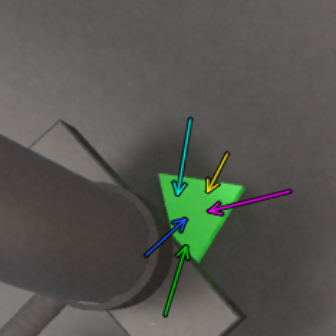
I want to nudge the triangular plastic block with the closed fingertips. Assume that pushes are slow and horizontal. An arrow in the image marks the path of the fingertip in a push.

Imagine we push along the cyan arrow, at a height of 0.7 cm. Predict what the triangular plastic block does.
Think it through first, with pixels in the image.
The push goes from [190, 118] to [177, 194].
In the image, it goes mostly down.
The center of mass is at [196, 213].
The push's line passes left of the center of mass.
Pushing down, left of the center of mass, turns it counterclockwise.
Answer: It slides, and turns counterclockwise by about 20° (seen from above).
